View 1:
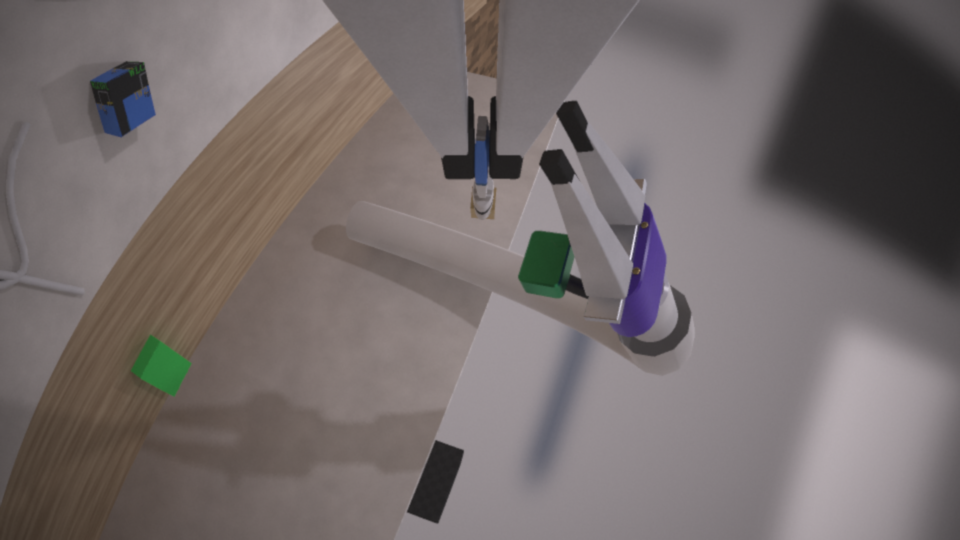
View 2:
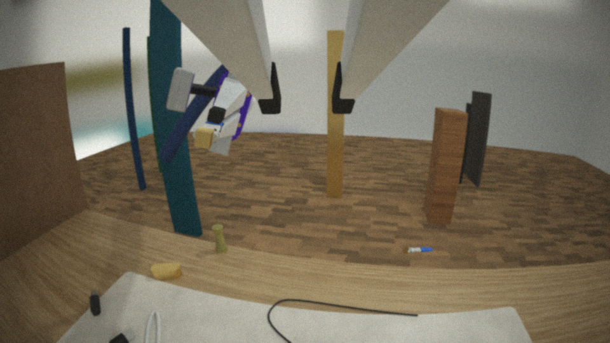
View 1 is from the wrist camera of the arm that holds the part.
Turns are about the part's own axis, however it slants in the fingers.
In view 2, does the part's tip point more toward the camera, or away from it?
Toward
